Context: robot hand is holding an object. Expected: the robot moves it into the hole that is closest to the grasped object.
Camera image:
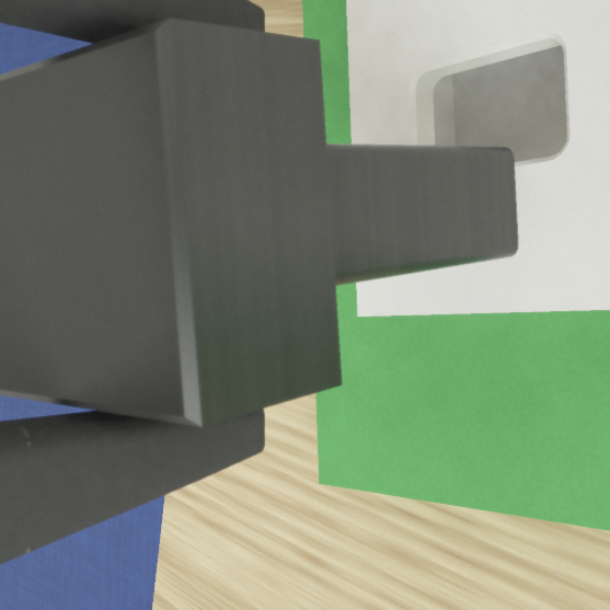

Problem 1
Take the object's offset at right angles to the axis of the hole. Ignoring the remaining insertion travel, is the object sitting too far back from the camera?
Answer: No.
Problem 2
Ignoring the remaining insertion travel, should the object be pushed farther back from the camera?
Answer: Yes.
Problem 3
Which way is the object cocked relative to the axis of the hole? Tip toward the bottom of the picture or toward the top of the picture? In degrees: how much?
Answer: up, 5 deg
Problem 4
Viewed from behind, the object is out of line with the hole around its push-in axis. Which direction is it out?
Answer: Clockwise
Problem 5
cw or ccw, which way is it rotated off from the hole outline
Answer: cw
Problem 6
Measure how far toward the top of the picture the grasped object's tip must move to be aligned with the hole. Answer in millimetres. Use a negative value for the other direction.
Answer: 16.3
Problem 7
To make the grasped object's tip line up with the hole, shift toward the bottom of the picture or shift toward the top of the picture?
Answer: up
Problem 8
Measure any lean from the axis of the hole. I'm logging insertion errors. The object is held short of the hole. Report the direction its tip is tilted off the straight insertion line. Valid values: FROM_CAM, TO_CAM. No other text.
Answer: FROM_CAM
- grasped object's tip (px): [439, 207]
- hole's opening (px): [483, 110]
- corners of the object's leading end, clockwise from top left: [368, 163], [513, 145], [519, 257], [374, 261]
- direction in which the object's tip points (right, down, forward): [0.72, -0.10, 0.69]
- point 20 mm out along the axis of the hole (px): [411, 93]
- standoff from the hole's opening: 14.2 mm
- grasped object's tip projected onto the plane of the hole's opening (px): [489, 212]
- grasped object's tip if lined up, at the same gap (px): [433, 98]
